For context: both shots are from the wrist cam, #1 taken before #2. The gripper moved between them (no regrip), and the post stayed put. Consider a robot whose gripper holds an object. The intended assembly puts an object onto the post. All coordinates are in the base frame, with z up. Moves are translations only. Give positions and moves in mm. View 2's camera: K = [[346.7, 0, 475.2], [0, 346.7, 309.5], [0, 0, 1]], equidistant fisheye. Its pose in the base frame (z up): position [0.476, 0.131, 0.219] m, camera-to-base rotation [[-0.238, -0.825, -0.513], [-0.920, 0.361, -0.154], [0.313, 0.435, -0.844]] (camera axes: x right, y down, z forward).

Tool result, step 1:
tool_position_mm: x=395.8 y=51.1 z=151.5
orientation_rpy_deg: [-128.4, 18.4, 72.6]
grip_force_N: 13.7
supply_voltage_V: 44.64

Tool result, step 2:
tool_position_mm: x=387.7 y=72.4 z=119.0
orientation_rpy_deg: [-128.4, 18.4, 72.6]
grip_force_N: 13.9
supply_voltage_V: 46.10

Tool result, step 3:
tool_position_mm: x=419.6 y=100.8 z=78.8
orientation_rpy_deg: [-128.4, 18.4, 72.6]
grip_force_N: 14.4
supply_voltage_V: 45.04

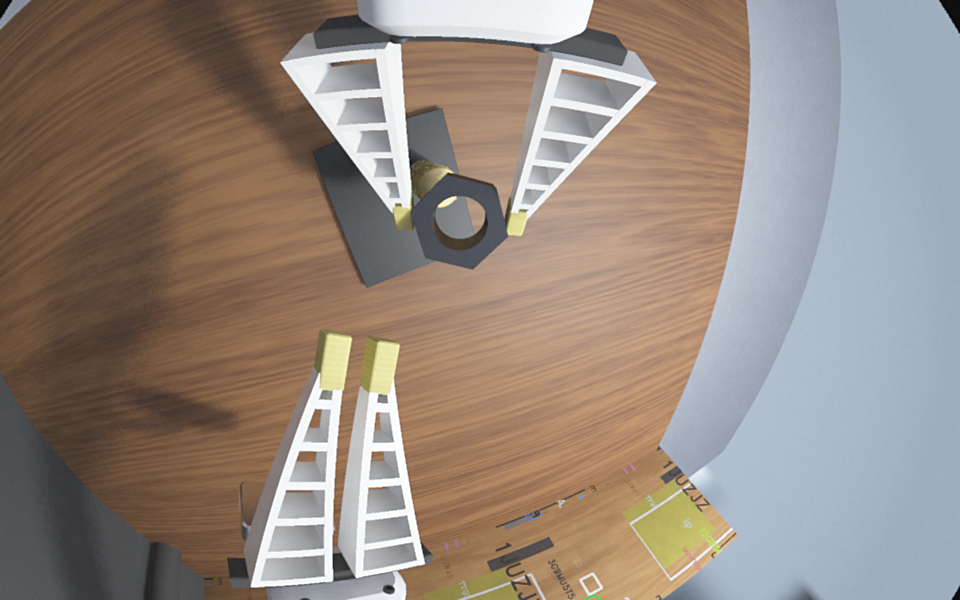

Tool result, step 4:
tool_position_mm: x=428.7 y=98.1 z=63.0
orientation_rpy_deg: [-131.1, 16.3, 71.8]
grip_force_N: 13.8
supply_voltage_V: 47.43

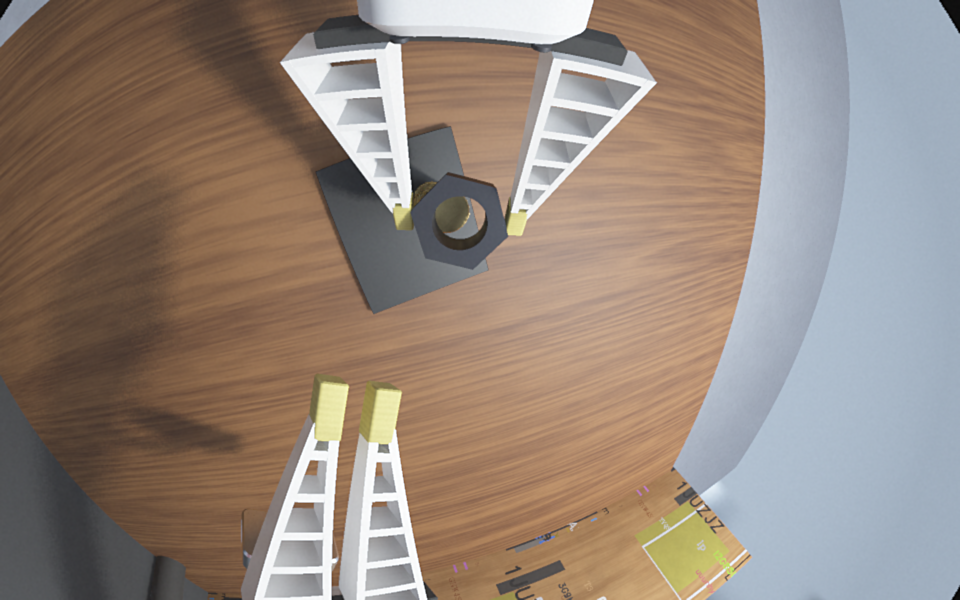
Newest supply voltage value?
47.43 V

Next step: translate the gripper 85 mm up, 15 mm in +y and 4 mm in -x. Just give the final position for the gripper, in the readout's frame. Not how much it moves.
x=424.7 y=113.1 z=148.0

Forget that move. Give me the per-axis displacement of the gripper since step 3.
x=9.1 y=-2.7 z=-15.8

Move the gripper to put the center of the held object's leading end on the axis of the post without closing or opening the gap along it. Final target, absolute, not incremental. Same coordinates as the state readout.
x=430.0 y=101.9 z=63.0
